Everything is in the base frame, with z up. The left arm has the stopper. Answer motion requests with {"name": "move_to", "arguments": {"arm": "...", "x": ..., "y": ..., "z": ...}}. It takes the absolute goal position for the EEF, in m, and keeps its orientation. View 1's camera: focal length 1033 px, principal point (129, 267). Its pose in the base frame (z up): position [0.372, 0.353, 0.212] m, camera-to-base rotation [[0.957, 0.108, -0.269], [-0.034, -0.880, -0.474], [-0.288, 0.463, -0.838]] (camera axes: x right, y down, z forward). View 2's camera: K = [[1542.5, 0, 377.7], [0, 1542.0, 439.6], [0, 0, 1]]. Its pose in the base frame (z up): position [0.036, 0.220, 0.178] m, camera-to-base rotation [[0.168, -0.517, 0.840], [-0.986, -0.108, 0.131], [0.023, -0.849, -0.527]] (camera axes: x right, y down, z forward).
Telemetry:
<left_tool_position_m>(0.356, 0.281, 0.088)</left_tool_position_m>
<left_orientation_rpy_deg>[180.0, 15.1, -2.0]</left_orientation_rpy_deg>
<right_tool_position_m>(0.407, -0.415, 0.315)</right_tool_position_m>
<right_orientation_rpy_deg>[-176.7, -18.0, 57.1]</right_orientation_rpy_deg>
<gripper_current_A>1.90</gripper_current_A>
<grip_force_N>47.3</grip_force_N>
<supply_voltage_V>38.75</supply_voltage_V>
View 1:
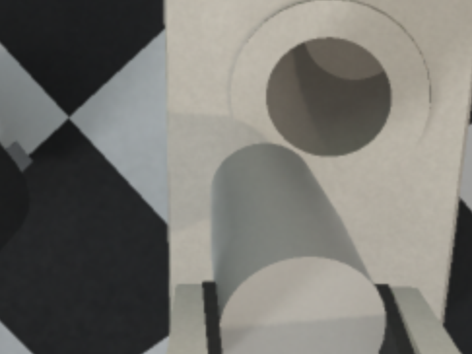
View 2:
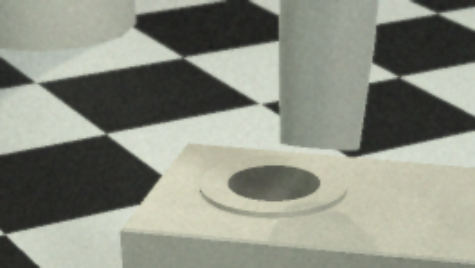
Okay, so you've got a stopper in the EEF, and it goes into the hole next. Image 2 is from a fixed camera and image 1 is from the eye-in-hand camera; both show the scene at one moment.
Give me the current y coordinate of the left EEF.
0.281

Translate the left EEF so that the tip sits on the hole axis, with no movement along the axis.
{"name": "move_to", "arguments": {"arm": "left", "x": 0.364, "y": 0.293, "z": 0.088}}

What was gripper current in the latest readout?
1.90 A
